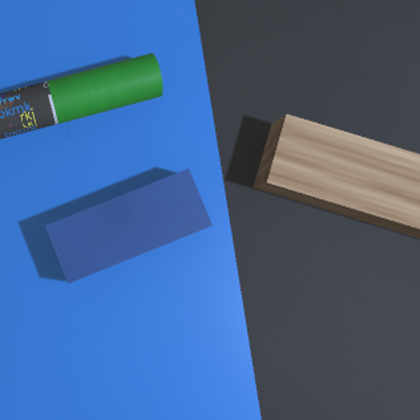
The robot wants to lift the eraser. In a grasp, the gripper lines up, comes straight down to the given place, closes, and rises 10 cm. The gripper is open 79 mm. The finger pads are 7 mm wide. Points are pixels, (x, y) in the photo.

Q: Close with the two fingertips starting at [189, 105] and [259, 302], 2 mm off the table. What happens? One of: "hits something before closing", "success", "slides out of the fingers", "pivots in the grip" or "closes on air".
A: closes on air
